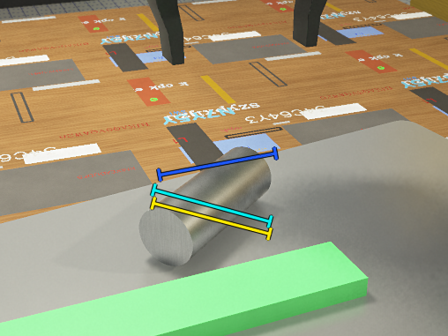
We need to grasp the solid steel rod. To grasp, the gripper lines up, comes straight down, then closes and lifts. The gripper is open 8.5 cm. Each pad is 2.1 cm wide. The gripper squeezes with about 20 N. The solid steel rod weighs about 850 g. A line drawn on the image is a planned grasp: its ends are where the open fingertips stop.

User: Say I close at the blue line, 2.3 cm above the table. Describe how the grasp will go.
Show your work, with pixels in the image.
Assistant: Open fingertips: (159, 174) and (275, 153)
Way in: clear.
The fingers overlap it by 1.5 cm from their tips.
They meet a corner or a slope.
That's too steep for friction to hold.
Answer: It slips out as the fingers close.
